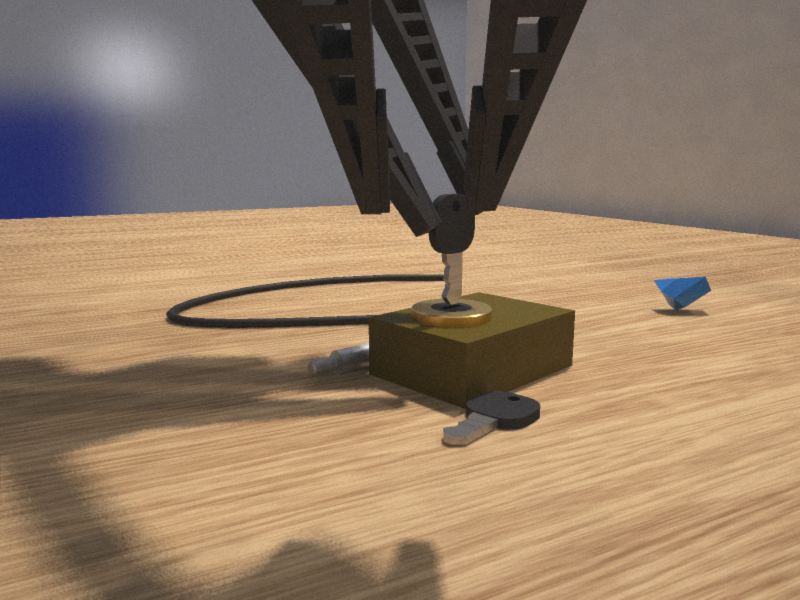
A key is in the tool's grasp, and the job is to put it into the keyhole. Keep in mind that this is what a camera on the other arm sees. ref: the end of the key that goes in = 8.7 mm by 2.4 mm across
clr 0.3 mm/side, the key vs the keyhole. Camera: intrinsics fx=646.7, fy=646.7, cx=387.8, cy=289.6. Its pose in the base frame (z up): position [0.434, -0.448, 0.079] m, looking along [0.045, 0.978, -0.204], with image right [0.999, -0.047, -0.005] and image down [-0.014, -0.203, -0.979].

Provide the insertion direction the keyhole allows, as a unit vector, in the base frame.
[0.00, 0.00, -1.00]
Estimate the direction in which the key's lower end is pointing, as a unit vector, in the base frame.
[0.00, 0.00, -1.00]
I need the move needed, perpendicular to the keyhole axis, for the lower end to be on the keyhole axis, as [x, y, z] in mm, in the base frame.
[0.1, 0.0, 0.0]
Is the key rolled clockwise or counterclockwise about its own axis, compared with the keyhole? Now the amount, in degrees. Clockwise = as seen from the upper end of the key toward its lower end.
0°
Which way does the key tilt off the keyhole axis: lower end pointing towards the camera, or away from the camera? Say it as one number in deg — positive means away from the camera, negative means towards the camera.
0
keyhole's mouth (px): (451, 306)
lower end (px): (451, 303)
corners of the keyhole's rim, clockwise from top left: (439, 308), (456, 304), (463, 305), (445, 309)
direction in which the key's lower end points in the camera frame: [0.01, 0.98, 0.20]
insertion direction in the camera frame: [0.00, 0.98, 0.20]
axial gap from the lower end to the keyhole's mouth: 1.2 mm
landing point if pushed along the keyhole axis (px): (451, 306)
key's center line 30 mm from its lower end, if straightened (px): (452, 219)
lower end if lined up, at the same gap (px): (451, 303)
